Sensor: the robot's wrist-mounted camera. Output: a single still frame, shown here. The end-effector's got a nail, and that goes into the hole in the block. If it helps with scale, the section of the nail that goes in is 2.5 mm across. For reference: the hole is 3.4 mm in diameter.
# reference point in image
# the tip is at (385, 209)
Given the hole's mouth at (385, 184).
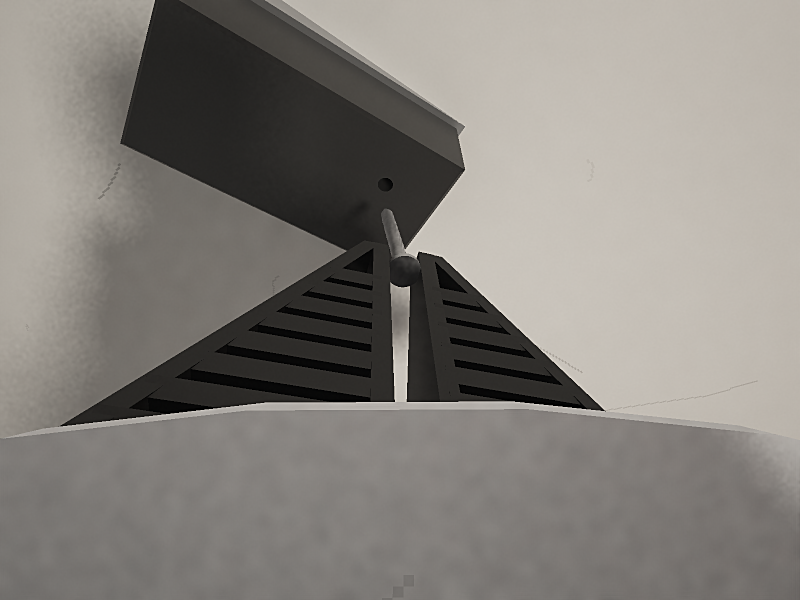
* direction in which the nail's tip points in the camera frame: [-0.12, -0.48, 0.87]
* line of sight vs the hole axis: 28°
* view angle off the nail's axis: 19°
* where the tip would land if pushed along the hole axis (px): (386, 181)
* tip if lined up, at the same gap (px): (384, 212)
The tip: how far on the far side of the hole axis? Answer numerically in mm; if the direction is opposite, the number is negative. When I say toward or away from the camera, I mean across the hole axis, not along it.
-0.8
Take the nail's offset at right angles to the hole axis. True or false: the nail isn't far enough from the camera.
True
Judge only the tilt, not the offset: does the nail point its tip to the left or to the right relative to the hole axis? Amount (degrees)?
6° left
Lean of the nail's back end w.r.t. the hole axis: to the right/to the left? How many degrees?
6° right
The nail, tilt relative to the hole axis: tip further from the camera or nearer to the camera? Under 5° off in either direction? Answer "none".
further
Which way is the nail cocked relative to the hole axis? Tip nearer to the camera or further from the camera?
further
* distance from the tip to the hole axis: 0.8 mm
